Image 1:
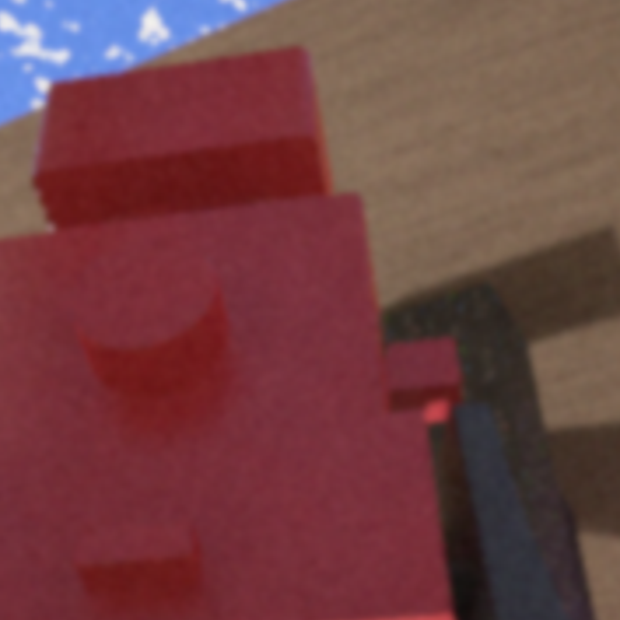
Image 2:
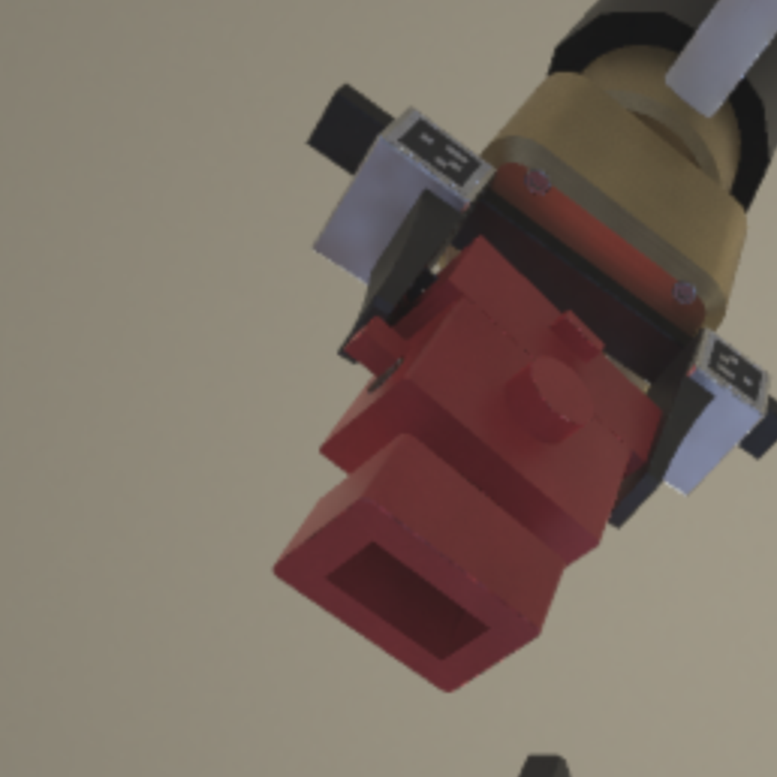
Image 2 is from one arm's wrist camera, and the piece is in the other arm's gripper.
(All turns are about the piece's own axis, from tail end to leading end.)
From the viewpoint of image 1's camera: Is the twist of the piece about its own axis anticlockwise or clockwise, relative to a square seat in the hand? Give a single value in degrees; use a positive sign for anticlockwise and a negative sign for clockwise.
11
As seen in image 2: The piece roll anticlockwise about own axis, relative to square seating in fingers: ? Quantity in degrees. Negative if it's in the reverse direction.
-11
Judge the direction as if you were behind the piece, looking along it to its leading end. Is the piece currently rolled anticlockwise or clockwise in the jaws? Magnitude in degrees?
anticlockwise, 11°
